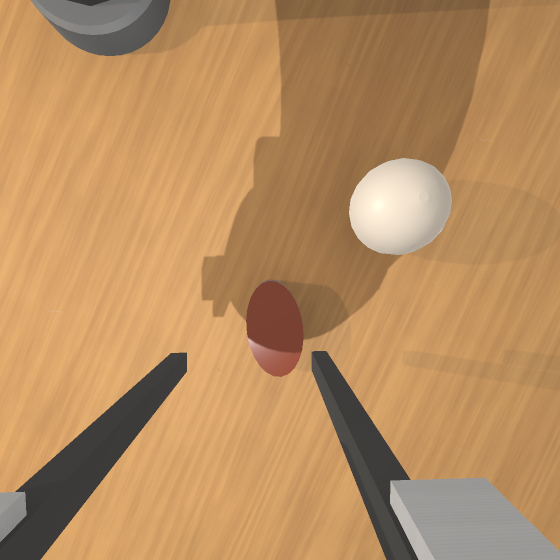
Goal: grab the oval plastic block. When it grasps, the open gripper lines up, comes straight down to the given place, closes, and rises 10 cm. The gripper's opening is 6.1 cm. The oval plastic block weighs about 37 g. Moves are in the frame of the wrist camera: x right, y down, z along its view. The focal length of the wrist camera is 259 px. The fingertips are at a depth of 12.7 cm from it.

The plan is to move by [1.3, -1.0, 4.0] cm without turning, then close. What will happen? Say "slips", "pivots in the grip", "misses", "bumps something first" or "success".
misses

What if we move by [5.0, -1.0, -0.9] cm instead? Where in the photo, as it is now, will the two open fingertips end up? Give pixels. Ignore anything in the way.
[290, 345] and [422, 344]

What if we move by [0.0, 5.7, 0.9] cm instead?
[193, 466] and [309, 462]
